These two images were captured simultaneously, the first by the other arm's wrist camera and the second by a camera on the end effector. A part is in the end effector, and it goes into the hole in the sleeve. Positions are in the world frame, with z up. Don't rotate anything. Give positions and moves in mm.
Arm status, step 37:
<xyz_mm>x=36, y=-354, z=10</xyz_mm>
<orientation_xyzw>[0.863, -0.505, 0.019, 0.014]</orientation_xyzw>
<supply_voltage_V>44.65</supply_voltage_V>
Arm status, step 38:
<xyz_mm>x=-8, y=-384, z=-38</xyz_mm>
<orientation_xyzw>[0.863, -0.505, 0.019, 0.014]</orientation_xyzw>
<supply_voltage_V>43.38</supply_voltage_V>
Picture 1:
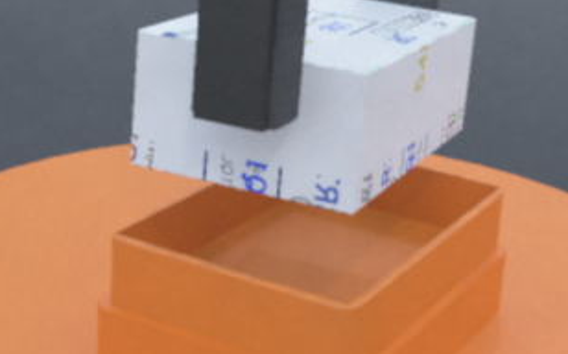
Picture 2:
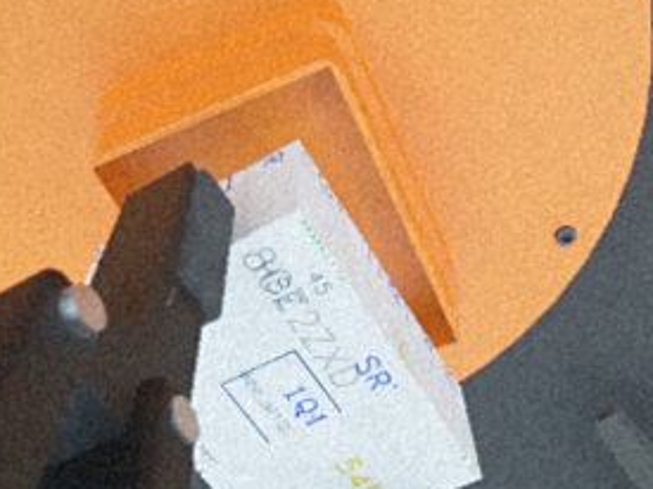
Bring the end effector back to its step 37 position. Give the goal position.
x=36, y=-354, z=10

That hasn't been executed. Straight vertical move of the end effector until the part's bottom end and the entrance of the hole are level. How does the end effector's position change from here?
x=0, y=0, z=-13
